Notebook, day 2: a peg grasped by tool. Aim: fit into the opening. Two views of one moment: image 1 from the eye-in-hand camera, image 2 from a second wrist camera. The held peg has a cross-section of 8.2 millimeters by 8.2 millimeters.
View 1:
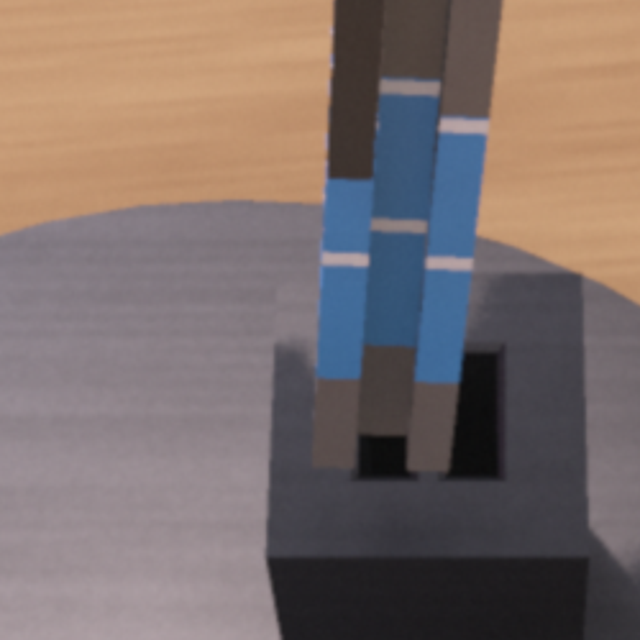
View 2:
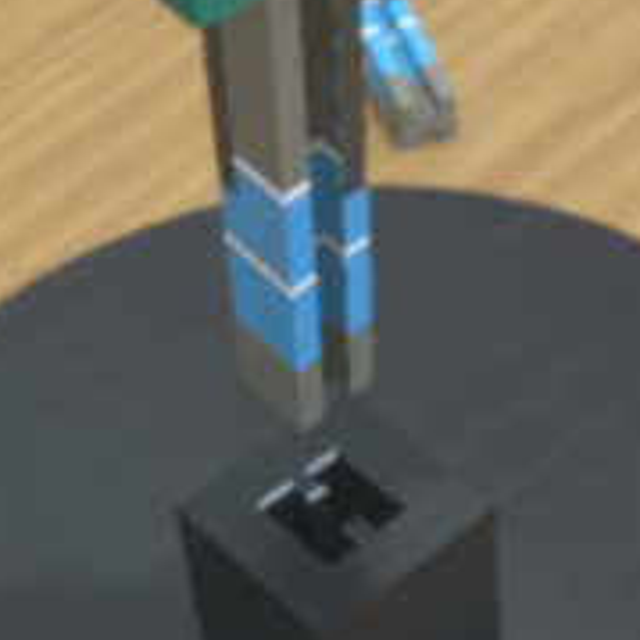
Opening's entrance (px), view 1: [428, 410]
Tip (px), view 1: [381, 413]
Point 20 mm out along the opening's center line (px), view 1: [421, 261]
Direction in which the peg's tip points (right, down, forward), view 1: [-0.07, 0.66, 0.75]
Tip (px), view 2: [306, 377]
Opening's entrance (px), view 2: [333, 505]
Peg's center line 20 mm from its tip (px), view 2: [296, 236]
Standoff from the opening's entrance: 10.6 mm
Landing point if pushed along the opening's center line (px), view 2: [316, 458]
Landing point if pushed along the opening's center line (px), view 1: [387, 485]

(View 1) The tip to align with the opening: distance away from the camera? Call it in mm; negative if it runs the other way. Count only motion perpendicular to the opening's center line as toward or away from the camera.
5.2

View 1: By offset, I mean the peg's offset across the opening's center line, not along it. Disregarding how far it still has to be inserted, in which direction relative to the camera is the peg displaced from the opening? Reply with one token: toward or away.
toward

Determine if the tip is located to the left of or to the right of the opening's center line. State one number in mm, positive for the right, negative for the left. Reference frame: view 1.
-3.0

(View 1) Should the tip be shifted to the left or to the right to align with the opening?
Right

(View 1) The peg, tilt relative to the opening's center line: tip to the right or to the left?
Left

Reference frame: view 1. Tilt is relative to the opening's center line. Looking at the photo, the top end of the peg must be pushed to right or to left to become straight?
left

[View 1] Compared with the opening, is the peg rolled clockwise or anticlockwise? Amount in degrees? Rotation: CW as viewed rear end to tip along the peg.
0°

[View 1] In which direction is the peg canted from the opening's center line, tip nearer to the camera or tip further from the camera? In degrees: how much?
9° nearer

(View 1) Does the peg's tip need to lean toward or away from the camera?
It needs to lean away from the camera.

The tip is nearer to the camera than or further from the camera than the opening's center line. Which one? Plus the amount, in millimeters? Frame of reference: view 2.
5.9 mm further

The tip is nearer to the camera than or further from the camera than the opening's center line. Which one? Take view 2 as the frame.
Further
